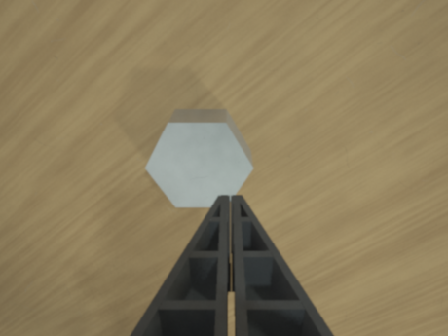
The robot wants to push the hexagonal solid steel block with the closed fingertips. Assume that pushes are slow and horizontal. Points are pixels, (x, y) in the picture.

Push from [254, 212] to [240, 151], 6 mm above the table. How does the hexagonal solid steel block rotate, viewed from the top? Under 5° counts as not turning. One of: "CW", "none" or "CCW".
CCW
